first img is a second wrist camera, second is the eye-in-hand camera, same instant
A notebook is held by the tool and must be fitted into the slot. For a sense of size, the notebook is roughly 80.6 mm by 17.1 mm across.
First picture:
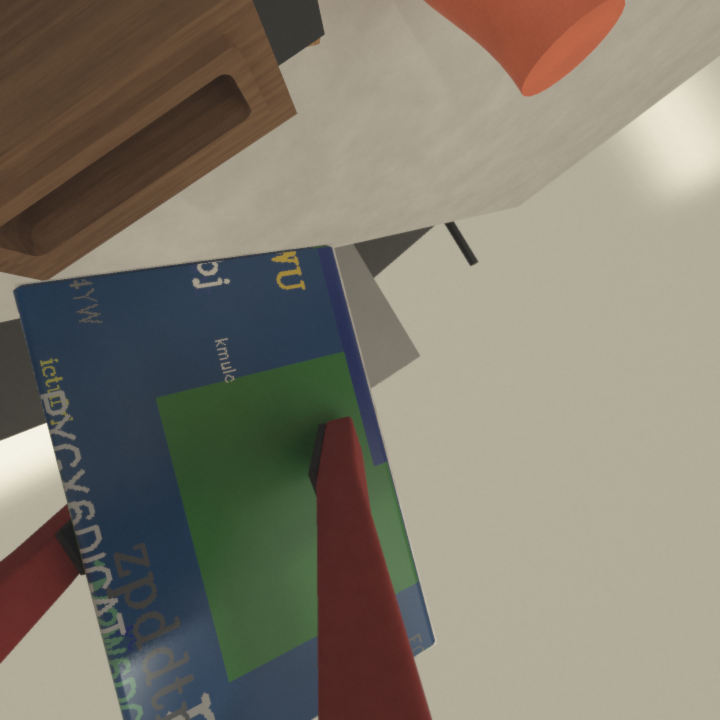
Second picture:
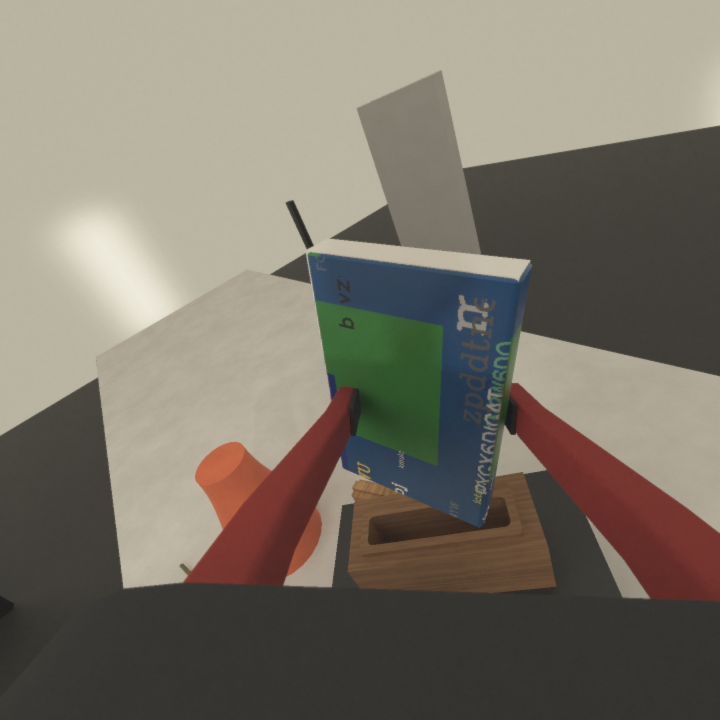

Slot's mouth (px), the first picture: [123, 174]
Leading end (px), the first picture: [195, 269]
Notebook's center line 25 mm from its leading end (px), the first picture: [216, 353]
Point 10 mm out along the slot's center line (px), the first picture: [141, 203]
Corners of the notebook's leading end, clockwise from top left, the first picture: [11, 284], [331, 242], [318, 259], [38, 300]
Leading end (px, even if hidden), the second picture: [411, 484]
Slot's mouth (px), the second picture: [434, 521]
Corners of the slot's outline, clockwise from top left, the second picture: [369, 517], [503, 495], [511, 525], [367, 545]
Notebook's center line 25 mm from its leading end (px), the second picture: [411, 452]
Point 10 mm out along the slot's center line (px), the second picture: [430, 511]
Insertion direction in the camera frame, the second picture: [0.36, 0.78, 0.51]
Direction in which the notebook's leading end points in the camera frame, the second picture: [0.08, 0.82, 0.56]
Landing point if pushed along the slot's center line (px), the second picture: [428, 520]
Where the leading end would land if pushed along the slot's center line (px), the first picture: [136, 168]

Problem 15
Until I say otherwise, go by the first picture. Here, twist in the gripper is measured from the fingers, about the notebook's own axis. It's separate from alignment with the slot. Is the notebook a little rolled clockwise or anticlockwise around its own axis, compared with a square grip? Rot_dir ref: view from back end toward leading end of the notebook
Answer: Clockwise

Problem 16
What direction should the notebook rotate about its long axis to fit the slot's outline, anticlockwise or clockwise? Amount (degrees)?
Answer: Anticlockwise, 27 degrees

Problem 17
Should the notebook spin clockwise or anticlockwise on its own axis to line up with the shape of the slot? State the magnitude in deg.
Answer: Anticlockwise, 27 degrees

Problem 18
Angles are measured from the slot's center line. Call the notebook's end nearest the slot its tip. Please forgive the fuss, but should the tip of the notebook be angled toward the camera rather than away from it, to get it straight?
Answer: No

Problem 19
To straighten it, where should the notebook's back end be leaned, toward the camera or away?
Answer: It should be leaned toward the camera.

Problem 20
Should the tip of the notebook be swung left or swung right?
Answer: It should be swung left.

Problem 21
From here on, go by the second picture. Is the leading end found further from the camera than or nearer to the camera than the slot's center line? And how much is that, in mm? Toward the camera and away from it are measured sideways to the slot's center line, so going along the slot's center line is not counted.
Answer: Further, 1.9 mm

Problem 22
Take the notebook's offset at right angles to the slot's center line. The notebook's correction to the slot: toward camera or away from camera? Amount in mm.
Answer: Toward camera, 1.9 mm.
